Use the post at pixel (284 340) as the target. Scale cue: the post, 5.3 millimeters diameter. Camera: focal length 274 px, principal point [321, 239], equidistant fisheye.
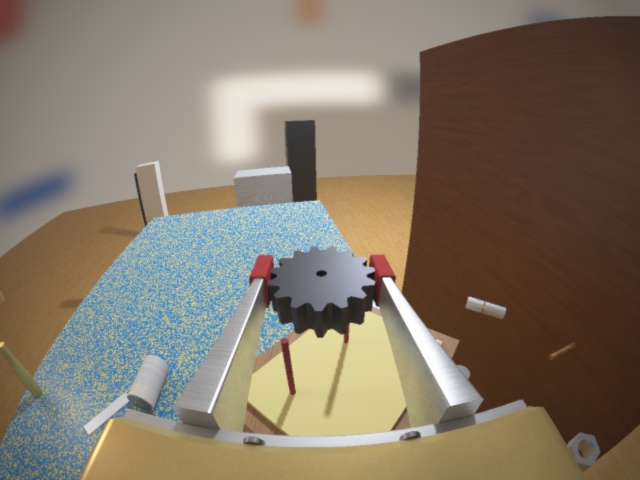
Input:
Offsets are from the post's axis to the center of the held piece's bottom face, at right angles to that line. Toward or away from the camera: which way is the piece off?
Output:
Toward the camera
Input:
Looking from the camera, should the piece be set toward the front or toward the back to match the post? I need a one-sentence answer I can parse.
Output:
It should be set toward the back.
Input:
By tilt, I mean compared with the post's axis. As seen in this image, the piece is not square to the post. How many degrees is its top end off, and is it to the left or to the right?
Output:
2 degrees, to the left
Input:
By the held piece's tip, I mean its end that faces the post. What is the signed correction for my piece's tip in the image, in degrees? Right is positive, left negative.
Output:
-2°
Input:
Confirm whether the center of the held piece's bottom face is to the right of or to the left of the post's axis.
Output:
Right
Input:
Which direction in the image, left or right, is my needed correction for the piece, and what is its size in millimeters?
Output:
Left, 24.3 mm
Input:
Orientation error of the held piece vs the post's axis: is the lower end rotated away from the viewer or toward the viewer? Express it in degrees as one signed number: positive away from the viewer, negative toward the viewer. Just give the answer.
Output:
+3
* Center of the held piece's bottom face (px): [322, 299]
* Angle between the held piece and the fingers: 83 degrees
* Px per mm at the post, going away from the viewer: 1.1
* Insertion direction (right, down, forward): [0.02, 0.90, 0.43]
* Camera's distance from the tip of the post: 18.6 cm
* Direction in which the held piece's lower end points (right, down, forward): [0.04, 0.87, 0.49]
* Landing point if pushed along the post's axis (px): [323, 355]
